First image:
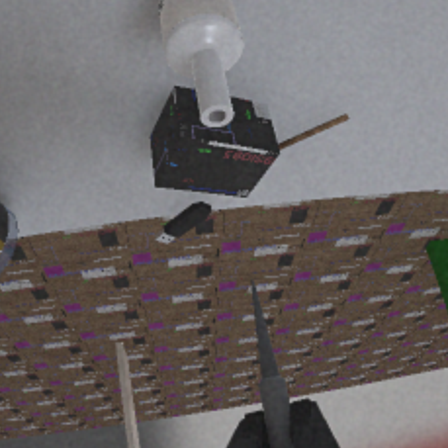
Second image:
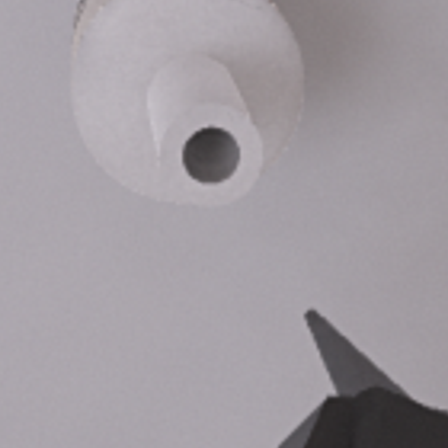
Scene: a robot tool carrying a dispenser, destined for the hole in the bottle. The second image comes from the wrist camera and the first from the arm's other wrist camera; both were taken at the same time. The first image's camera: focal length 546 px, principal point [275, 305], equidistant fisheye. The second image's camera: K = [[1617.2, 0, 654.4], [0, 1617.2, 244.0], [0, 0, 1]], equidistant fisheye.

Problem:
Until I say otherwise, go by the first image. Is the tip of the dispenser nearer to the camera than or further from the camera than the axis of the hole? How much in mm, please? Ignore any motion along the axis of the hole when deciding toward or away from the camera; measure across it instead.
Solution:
Further, 4.0 mm

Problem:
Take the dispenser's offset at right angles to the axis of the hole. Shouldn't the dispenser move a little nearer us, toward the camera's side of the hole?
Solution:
Yes

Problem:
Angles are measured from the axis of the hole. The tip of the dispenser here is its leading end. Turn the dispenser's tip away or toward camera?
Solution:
away

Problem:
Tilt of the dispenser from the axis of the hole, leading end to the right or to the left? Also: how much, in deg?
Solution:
Right, 1°
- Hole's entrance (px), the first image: [217, 116]
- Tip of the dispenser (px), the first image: [252, 281]
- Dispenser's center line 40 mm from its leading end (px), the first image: [277, 413]
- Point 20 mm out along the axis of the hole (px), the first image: [225, 159]
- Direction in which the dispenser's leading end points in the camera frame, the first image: [-0.19, -0.93, 0.31]
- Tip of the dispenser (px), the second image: [311, 315]
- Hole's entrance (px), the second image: [211, 155]
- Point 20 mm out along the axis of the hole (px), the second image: [227, 203]
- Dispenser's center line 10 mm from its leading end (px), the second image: [341, 358]
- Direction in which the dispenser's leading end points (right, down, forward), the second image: [-0.39, -0.24, 0.89]
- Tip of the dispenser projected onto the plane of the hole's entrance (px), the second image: [230, 125]
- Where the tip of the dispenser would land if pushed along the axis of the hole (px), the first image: [220, 123]

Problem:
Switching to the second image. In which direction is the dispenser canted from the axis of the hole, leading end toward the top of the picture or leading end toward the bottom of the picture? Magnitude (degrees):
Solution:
Down, 2°
